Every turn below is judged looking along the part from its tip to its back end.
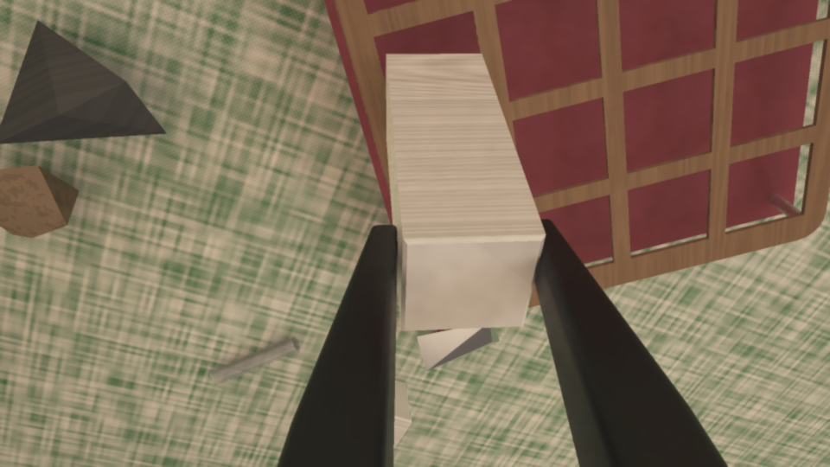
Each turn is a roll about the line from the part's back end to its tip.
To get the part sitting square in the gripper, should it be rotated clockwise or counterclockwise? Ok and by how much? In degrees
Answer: 4 degrees clockwise

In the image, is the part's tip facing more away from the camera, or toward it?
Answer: Away
